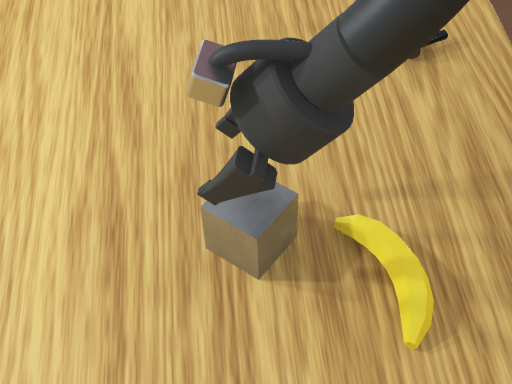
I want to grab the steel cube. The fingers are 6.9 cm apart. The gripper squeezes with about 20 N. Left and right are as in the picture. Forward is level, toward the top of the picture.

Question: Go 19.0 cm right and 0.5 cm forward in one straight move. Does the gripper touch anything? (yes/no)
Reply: no
